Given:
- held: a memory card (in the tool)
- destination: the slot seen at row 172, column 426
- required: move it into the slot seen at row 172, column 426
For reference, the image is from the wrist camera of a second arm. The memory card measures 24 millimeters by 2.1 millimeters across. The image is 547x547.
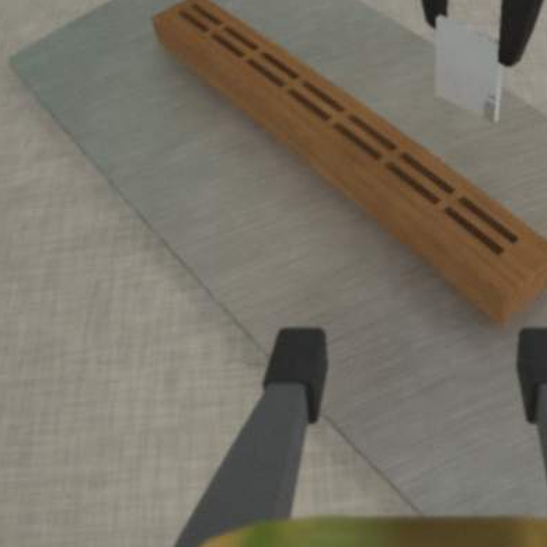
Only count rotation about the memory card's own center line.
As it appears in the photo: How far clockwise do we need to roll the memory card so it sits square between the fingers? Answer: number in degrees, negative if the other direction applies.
6
